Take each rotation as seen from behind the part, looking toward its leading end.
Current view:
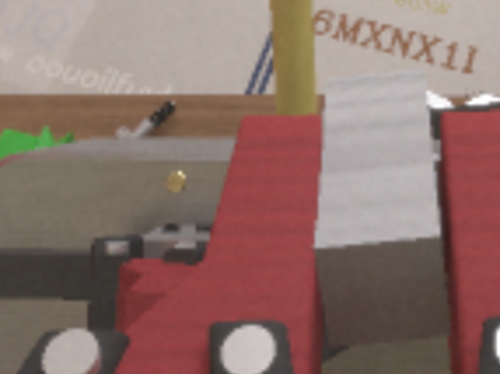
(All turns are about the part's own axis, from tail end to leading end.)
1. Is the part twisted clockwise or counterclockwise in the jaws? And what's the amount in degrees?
Counterclockwise, 6 degrees
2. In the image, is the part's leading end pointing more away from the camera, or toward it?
Away
